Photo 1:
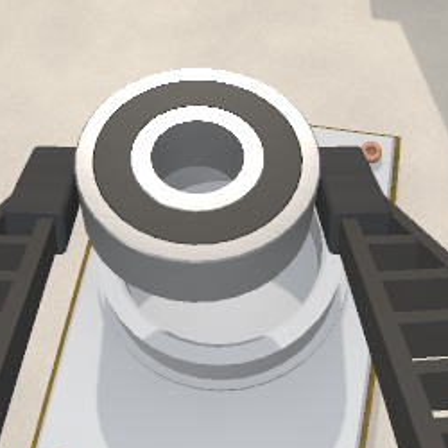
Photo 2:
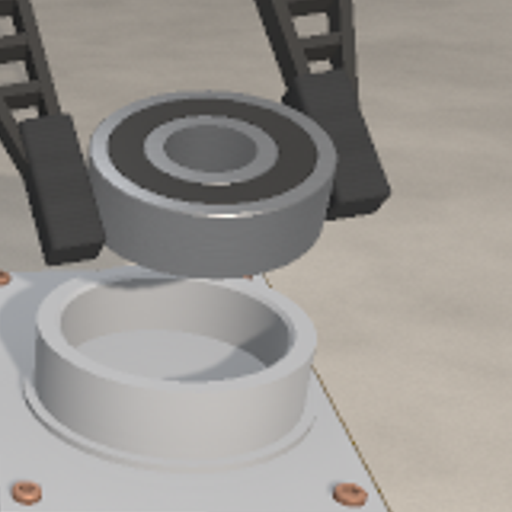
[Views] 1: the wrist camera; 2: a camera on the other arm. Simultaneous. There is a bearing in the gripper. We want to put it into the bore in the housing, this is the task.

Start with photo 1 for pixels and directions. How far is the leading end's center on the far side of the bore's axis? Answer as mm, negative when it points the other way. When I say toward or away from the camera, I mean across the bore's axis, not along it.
0
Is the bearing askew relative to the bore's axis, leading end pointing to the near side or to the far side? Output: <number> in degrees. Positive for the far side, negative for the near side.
-10
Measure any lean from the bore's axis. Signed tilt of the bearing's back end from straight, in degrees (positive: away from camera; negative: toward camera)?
+10°
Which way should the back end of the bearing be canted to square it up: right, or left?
It should be canted left.
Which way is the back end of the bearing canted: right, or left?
It's canted right.
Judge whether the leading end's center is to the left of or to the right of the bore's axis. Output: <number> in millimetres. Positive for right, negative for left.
-3
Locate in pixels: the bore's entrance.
(219, 244)
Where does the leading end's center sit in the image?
(197, 200)
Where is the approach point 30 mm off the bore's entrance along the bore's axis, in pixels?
(212, 175)
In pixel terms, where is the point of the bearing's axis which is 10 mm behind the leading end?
(197, 165)
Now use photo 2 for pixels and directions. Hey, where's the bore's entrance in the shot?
(172, 322)
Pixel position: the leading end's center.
(201, 210)
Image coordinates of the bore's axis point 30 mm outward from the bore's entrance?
(190, 167)
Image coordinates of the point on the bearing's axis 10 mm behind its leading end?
(208, 160)
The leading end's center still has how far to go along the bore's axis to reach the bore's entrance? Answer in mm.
22 mm
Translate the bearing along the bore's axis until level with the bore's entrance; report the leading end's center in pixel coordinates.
(187, 319)
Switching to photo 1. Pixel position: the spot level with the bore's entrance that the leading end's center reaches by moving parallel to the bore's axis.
(204, 247)
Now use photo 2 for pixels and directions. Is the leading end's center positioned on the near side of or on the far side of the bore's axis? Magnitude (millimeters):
far side, 2 mm
